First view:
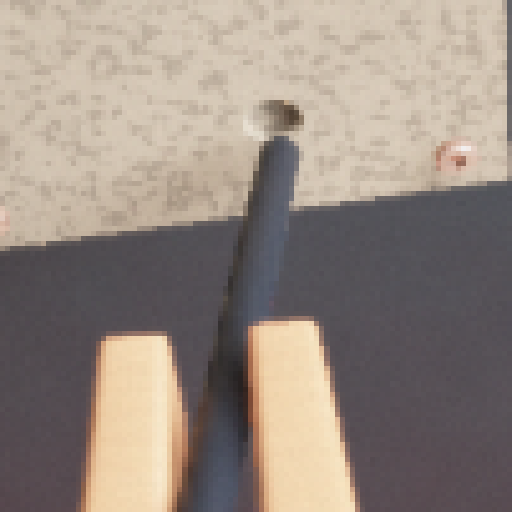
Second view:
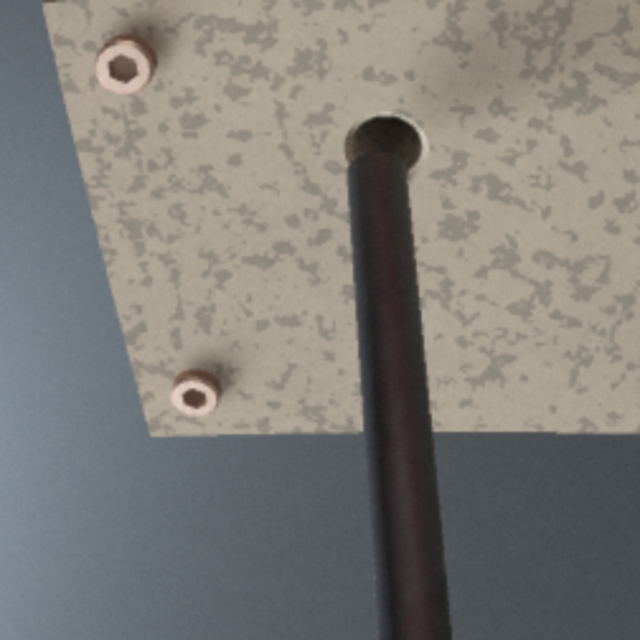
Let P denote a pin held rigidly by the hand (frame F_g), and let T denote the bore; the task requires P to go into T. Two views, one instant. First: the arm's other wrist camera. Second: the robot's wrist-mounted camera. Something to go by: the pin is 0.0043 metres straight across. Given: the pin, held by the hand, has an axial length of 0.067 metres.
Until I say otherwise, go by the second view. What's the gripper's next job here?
Tilt the pin's rear end 10° to the left and 19° toward the viewer, pivoting on its tip. Then push it straight in.
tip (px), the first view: (280, 153)
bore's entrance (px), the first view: (273, 121)
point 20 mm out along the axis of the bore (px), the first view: (285, 270)
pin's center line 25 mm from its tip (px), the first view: (252, 281)
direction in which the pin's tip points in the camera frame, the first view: [0.18, -0.55, 0.82]
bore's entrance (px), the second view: (386, 149)
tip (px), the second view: (376, 171)
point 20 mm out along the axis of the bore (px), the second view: (363, 298)
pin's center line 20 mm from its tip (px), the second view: (396, 410)
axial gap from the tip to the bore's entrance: 4.3 mm
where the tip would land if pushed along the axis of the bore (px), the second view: (380, 144)
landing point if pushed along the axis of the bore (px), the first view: (277, 123)
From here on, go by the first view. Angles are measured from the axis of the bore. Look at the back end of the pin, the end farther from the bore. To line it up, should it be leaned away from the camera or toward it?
Away
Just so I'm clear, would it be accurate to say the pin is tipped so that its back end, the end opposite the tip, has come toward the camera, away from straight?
Yes
